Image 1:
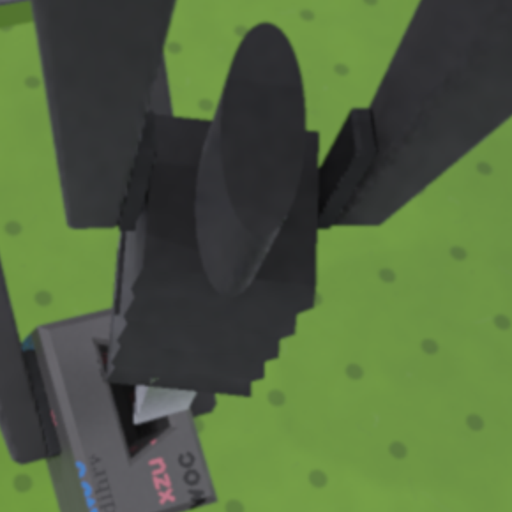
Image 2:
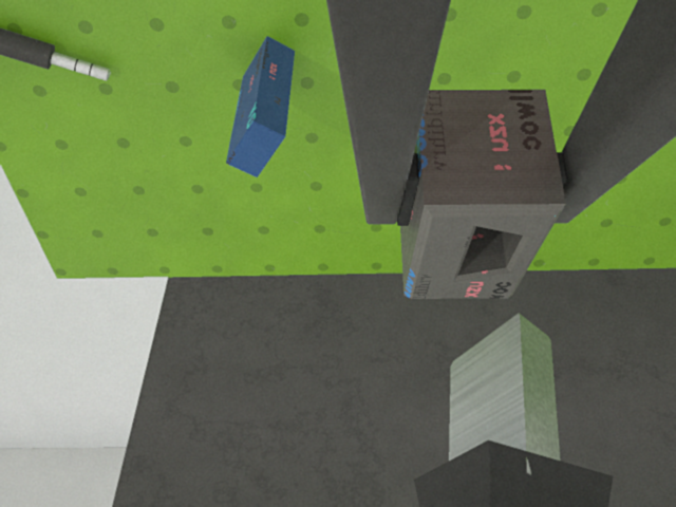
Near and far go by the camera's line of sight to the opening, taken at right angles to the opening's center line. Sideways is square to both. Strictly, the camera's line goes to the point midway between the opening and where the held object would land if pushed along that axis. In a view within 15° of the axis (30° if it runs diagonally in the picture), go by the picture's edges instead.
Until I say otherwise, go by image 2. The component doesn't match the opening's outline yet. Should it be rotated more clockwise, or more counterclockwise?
It should be rotated more counterclockwise.

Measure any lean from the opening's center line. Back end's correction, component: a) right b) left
a

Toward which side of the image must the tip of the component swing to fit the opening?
Left

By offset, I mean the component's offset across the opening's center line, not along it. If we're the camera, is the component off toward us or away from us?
toward us

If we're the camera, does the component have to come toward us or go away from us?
away from us

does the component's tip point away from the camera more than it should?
yes

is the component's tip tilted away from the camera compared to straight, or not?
yes

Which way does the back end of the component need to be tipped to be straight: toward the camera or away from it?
The back end needs to be tipped away from the camera.
